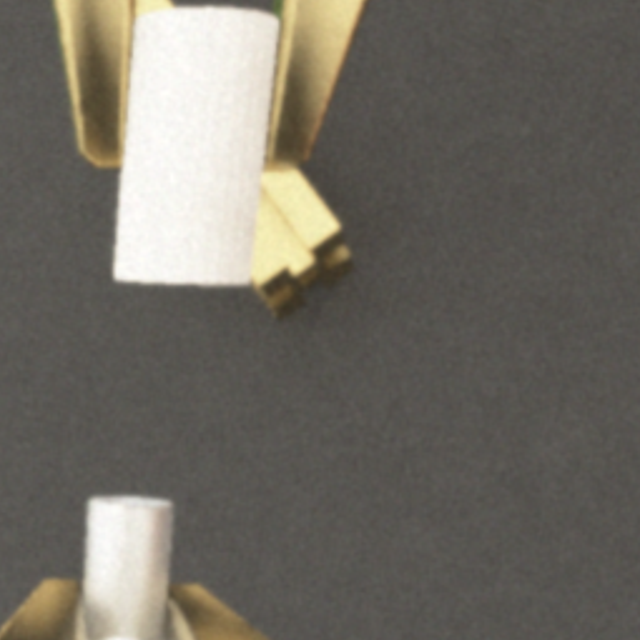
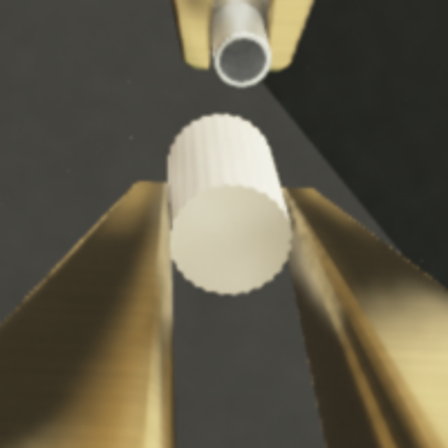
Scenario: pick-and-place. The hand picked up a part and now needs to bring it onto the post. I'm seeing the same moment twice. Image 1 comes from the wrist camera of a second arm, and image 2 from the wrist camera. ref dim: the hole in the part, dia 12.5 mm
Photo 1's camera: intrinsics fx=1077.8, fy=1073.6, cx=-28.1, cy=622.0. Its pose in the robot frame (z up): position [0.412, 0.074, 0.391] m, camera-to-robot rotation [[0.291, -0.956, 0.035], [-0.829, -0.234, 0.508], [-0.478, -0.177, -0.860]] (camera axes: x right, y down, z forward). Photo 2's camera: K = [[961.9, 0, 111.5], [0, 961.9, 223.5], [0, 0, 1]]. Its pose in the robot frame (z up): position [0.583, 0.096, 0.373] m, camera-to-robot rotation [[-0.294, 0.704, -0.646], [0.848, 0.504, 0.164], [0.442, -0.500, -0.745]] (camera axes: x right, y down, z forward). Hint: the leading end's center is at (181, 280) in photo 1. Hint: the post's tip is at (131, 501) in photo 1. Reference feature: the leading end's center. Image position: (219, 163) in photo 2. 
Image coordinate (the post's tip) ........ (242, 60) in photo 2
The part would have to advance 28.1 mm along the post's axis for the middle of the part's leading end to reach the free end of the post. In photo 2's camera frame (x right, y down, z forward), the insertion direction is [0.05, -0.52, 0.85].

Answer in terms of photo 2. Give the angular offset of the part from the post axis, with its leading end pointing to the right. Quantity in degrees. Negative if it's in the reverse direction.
-1
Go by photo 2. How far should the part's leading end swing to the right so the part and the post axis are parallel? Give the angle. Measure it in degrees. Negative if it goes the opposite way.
1
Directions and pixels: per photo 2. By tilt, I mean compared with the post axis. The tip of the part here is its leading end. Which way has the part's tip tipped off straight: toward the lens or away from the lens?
Away from the lens, by 6°.
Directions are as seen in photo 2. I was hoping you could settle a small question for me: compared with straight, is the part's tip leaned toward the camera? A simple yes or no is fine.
No
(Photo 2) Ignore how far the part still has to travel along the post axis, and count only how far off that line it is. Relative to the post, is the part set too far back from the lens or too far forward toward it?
Too far back from the lens, 5.9 mm.
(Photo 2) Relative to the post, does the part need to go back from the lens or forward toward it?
Forward toward the lens, 5.9 mm.
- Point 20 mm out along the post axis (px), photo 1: (142, 341)
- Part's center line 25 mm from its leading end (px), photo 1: (201, 64)
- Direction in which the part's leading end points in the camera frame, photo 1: [-0.03, 0.94, 0.34]
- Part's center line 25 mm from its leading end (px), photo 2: (228, 226)
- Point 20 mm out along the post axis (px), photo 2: (250, 105)
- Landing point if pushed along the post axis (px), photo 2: (212, 94)
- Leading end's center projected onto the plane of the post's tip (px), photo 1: (165, 497)
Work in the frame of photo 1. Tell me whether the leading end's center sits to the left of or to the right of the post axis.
Right
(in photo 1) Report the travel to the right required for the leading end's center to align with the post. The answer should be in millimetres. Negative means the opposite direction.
-4.4
